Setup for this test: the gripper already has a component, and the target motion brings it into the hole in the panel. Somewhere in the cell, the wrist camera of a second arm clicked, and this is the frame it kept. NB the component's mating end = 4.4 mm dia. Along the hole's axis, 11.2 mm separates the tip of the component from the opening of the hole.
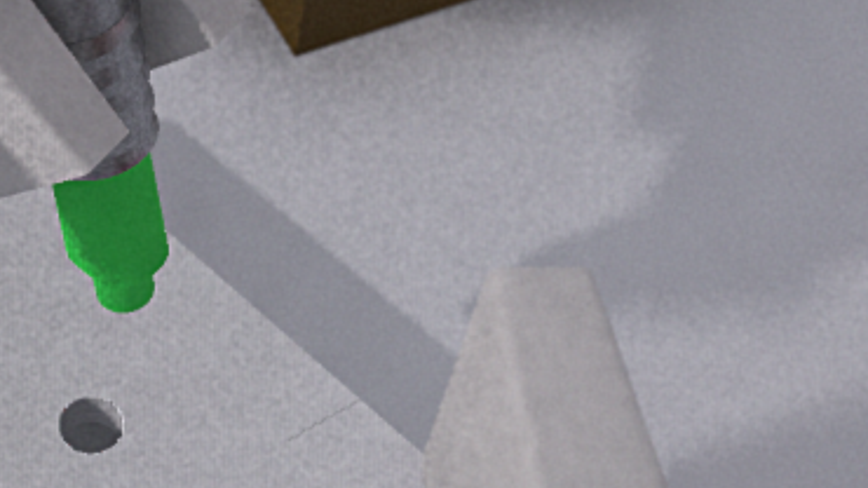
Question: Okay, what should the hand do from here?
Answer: Swing the component's top 9° right and 7° closer to the camera, pivoting on its tip. Move the component 0.24 cm left and 0.54 cm closer to the camera. Then push it straight in.
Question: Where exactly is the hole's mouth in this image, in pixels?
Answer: (91, 424)
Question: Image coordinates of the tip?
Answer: (125, 291)
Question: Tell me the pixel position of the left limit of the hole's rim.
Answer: (59, 423)
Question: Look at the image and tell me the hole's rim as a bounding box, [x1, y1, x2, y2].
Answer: [59, 396, 122, 452]
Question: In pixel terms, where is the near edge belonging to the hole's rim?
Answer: (90, 453)
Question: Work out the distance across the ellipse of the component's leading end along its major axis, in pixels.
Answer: 59
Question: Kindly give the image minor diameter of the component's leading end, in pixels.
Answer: 45
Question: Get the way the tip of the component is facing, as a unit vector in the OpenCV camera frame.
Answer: [0.14, 0.61, 0.78]
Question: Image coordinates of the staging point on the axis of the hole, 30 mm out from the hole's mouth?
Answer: (91, 198)
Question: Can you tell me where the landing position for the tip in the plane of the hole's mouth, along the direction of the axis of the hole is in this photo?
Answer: (122, 366)
